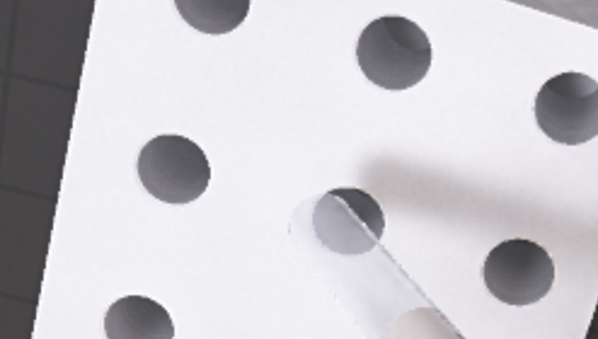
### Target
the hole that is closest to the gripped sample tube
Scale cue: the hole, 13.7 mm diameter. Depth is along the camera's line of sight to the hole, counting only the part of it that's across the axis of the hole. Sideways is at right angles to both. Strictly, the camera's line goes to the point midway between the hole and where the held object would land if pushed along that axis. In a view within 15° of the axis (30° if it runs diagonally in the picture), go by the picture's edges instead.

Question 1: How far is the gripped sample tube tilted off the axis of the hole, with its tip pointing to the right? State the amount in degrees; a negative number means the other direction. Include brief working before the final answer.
Tip at (318, 221)
30 mm back along its center line: (386, 304)
If it were straight, that would be at (281, 285)
The difference has a component of 102.3 px to the right
At about 6.78 px/mm, that's 102.3 / 6.78 = 15.1 mm
Its tail end leans asin(15.1 / 30) = 30° that way, so its tip points to the left
Answer: -30

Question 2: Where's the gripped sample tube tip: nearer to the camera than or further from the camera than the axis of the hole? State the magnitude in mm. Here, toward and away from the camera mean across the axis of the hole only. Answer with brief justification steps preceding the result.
Tip at (318, 221), hole at (347, 222)
Gap along the axis ≈ 27.6 mm
Pushed straight in, it lands at (345, 174)
Its miss has a component of 41.5 px nearer to the camera
Scale that way ≈ 5.02 px/mm
Offset = 41.5 / 5.02 = 8.3 mm
Answer: 8.3 mm nearer

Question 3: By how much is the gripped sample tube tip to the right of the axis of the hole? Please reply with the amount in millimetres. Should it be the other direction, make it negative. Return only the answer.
-4.7
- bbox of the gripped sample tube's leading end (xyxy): [289, 194, 346, 248]
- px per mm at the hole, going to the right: 5.4
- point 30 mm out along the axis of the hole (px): (319, 279)
